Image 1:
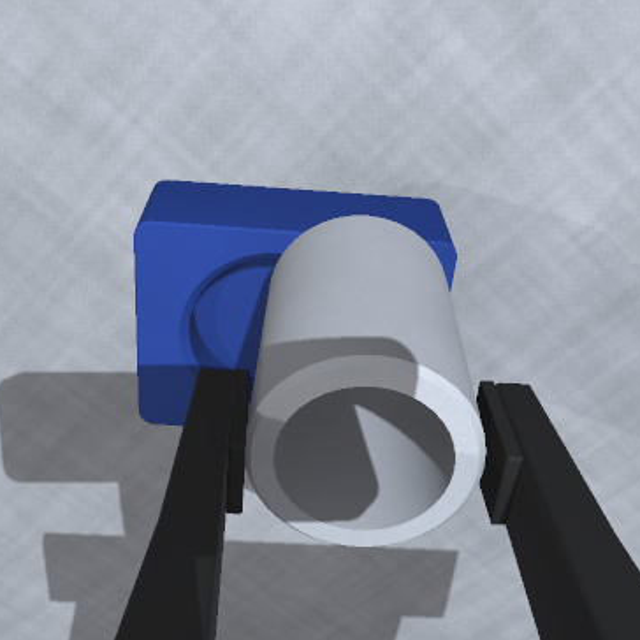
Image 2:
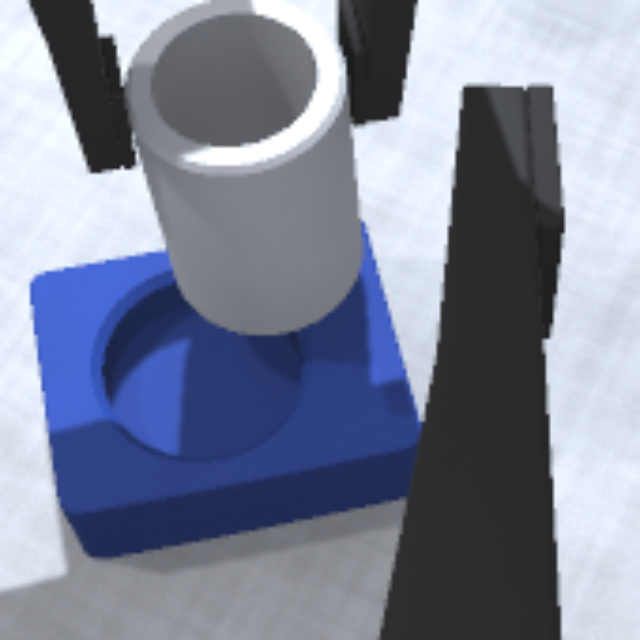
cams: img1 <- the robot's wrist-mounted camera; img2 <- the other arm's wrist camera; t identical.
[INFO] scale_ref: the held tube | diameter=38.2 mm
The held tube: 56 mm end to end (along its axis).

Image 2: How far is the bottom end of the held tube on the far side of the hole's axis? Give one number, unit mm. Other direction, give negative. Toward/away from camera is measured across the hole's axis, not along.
17.2
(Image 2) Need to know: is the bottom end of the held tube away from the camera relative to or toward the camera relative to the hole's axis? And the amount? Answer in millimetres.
Away, 17.2 mm
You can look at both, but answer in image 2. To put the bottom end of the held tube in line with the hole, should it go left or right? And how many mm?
Left, 16.8 mm
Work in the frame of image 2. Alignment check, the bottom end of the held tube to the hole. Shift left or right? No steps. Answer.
Left
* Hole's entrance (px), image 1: (273, 339)
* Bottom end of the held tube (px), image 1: (357, 299)
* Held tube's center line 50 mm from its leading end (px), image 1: (362, 439)
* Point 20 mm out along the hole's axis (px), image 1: (270, 387)
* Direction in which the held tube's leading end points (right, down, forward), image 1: [0.06, -0.51, 0.86]
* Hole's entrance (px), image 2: (200, 360)
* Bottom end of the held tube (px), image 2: (267, 250)
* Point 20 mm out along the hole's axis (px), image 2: (189, 311)
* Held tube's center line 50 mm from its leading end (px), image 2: (237, 99)
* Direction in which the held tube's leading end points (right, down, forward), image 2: [-0.01, 0.62, 0.78]
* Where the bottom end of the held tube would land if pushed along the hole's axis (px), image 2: (270, 273)
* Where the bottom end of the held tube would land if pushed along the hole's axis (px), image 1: (355, 280)
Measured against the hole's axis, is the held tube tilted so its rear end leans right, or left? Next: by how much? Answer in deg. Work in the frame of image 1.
Left, 2.0°
